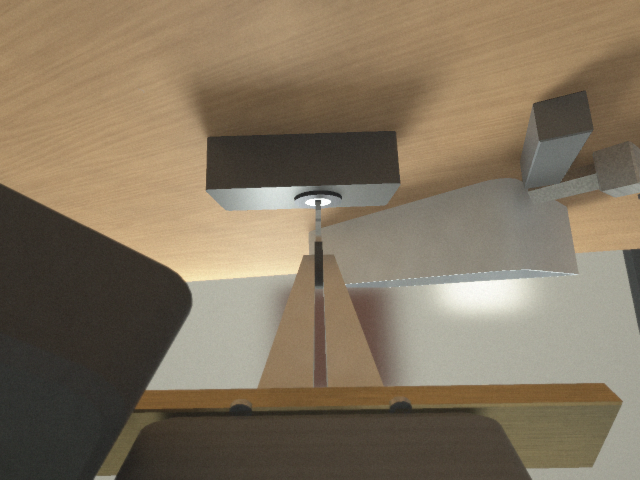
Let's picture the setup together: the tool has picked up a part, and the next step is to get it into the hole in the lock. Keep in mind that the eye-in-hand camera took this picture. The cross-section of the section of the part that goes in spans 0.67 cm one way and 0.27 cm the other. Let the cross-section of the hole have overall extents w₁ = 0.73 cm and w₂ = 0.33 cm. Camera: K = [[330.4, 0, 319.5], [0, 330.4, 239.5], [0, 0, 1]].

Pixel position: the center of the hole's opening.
(318, 202)
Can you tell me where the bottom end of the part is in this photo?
(317, 202)
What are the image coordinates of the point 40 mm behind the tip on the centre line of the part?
(319, 282)
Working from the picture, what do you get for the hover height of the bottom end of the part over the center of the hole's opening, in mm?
0.2 mm
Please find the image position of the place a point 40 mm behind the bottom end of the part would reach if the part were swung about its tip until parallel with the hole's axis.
(320, 283)
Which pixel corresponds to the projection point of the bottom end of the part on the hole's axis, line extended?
(318, 202)
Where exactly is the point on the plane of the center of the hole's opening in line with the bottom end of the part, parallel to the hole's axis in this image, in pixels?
(317, 201)
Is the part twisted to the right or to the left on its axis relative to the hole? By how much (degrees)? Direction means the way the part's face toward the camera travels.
Can't tell exactly from this view: probably between 4° left and 31° right. A closer look or another angle would help.
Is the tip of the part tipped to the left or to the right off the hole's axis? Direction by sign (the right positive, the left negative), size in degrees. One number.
1
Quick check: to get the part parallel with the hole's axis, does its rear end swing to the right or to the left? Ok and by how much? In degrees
right, 1°
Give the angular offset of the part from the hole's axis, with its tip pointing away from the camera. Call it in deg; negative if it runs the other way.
3
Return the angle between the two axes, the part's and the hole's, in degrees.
4°
